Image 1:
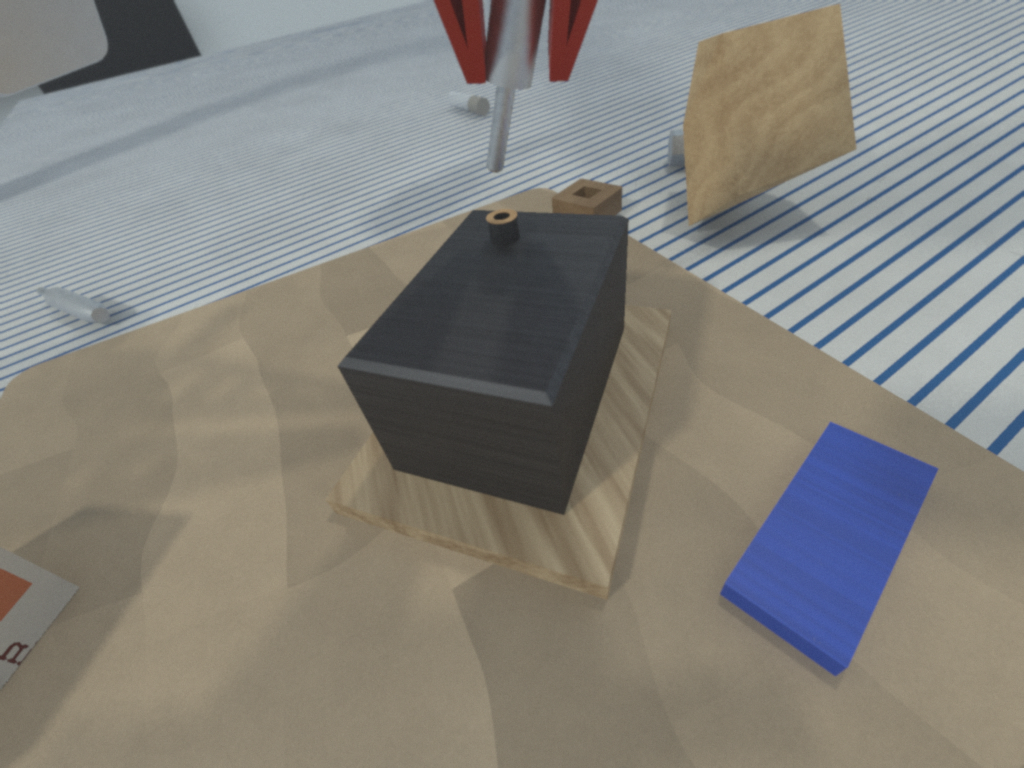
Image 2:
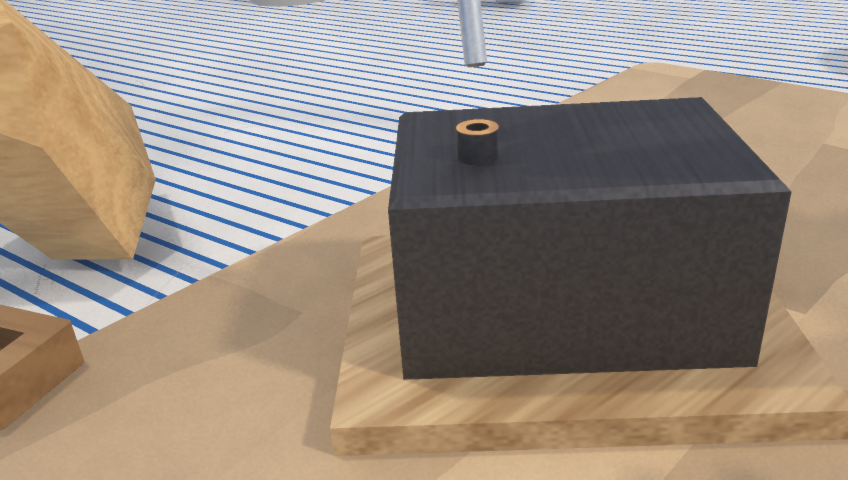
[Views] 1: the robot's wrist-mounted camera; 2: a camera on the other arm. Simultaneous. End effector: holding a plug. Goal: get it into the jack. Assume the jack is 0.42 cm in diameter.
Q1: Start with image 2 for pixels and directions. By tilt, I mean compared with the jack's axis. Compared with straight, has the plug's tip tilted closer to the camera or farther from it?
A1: Closer to the camera.

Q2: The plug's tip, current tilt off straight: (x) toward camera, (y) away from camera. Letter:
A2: x

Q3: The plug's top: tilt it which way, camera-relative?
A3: Toward the camera.

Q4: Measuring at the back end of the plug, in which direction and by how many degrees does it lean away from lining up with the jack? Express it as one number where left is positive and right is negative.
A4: +5°

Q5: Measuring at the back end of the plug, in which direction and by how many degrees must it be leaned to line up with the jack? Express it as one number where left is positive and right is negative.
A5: -5°
